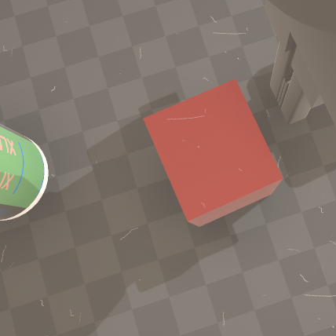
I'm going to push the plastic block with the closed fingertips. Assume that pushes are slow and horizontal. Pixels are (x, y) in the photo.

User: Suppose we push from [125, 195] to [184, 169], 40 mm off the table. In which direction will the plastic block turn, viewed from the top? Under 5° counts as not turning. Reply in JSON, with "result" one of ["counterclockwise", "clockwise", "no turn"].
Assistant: {"result": "no turn"}
